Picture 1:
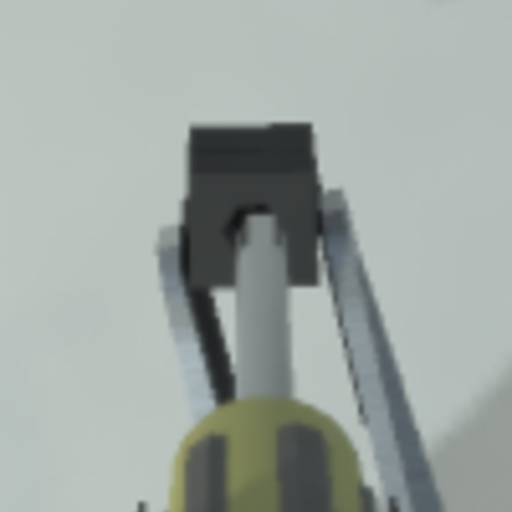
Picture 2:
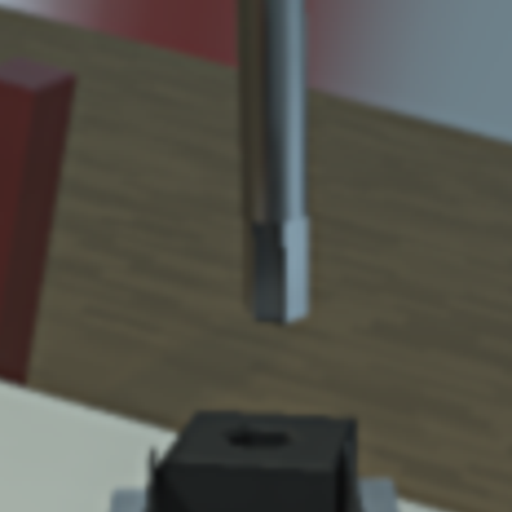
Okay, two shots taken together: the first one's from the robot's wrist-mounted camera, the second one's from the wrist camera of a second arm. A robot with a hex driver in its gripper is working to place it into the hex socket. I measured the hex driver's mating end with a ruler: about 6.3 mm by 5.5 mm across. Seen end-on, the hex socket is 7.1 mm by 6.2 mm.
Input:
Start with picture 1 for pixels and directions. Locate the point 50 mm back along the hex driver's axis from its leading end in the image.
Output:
[265, 410]
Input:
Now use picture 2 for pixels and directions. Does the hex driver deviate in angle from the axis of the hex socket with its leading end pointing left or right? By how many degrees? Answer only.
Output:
right, 1 degree
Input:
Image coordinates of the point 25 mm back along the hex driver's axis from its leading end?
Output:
[271, 52]
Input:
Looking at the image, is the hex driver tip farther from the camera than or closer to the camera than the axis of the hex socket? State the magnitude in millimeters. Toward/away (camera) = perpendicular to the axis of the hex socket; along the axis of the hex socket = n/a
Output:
farther, 2.6 mm
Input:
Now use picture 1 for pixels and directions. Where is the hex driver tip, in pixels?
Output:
[260, 235]
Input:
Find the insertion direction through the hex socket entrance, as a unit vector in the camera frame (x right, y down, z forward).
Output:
[-0.03, -0.47, 0.88]
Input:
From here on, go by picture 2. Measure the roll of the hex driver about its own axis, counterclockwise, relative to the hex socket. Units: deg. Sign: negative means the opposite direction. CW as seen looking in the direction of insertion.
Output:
0
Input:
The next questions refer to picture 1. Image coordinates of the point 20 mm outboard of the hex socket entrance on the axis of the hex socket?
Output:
[254, 280]
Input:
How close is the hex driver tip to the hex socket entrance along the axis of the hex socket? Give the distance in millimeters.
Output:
11.4 mm
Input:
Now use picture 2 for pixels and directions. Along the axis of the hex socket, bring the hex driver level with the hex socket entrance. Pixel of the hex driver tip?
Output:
[276, 427]
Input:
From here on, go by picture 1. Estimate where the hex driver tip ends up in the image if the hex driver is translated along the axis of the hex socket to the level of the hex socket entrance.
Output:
[260, 208]
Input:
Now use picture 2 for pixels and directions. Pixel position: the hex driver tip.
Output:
[275, 315]
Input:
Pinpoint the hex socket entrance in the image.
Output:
[261, 435]
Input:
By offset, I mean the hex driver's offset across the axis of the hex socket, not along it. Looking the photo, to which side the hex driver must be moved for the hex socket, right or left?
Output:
Left
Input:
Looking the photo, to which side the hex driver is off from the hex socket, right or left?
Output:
Right
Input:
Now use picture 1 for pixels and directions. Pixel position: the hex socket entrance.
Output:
[253, 230]
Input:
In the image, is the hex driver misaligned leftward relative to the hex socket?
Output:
No
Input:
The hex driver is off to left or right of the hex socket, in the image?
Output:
Right
